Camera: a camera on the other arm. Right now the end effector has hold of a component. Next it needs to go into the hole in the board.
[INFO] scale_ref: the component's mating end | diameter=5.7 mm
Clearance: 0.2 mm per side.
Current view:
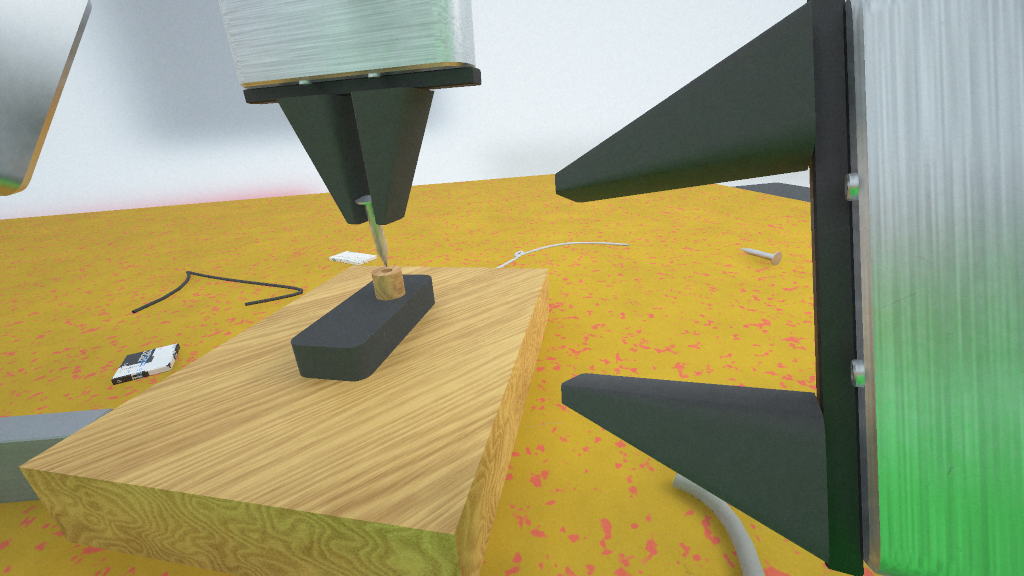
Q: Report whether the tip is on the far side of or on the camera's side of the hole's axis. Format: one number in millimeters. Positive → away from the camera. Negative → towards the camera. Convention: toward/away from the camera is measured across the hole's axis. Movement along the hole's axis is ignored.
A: 3

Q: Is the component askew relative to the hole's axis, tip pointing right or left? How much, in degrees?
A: Right, 4 degrees

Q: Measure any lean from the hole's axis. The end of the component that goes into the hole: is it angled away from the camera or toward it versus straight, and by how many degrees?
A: Away from the camera, 6°

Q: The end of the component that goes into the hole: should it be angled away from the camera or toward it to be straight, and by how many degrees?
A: Toward the camera, 6°

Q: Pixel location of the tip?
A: (386, 266)

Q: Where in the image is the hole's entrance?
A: (386, 270)

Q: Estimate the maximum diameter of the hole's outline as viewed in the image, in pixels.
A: 12 px

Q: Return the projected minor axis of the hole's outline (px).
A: 4 px

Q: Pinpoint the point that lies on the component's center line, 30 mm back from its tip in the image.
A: (371, 209)

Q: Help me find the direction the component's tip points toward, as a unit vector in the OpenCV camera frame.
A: [0.09, 0.87, 0.48]

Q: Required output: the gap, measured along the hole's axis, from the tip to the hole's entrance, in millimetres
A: 1 mm

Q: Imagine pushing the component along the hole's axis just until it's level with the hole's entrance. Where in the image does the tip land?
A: (387, 269)

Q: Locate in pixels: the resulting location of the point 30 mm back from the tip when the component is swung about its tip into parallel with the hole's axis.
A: (376, 207)

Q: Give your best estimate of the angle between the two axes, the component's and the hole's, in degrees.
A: 7 degrees
